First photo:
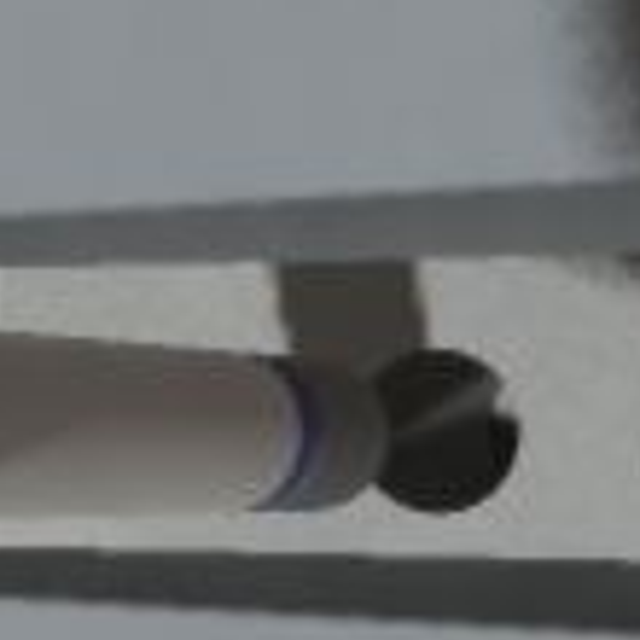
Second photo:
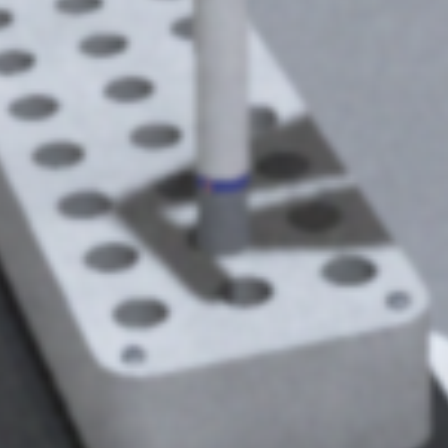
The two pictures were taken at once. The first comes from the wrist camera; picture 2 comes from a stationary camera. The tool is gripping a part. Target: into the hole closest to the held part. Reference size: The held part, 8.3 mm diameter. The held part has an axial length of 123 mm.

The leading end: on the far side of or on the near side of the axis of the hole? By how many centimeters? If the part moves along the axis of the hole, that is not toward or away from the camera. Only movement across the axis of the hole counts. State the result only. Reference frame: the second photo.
Near side, 0.11 cm
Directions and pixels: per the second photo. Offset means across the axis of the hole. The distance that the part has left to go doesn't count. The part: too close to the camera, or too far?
Too close
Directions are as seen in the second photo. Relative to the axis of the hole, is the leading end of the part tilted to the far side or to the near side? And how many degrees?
Near side, 2°
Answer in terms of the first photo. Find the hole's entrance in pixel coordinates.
x=436, y=431
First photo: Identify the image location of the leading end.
x=319, y=434
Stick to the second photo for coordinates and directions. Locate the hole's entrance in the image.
x=245, y=291
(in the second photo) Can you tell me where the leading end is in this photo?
x=223, y=247
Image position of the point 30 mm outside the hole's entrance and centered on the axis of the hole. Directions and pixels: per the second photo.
x=236, y=130
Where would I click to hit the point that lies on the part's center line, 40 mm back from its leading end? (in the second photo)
x=220, y=22
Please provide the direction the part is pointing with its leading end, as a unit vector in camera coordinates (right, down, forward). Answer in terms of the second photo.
[0.04, 0.88, 0.47]
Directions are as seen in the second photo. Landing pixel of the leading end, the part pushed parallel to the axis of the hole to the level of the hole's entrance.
x=226, y=296
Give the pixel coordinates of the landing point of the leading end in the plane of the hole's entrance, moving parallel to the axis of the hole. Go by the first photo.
x=380, y=433
